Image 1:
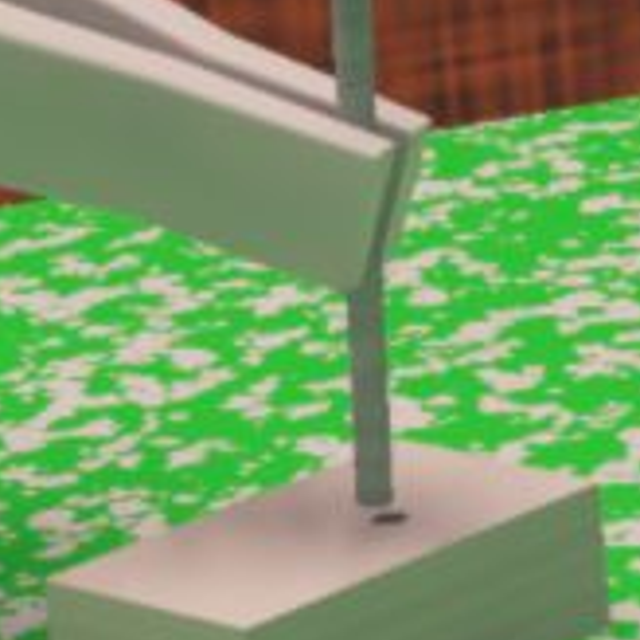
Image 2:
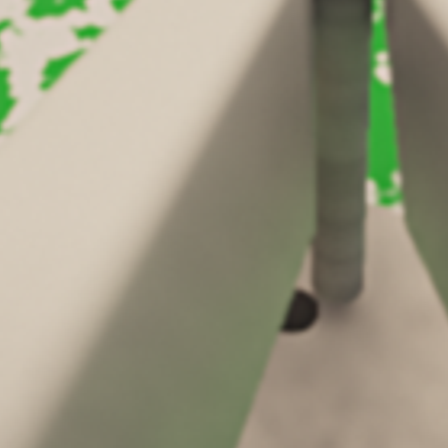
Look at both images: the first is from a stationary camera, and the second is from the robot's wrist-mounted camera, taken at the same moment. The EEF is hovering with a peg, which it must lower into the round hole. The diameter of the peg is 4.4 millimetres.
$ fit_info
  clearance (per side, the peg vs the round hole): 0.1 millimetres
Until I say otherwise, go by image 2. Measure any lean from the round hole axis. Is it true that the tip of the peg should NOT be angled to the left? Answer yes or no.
yes
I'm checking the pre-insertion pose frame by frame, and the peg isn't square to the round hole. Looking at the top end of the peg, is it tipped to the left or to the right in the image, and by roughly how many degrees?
To the right, about 3°
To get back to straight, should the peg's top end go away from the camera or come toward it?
Toward
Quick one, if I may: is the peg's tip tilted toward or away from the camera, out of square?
Toward
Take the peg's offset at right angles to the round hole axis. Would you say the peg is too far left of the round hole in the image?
No
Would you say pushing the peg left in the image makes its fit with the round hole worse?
No
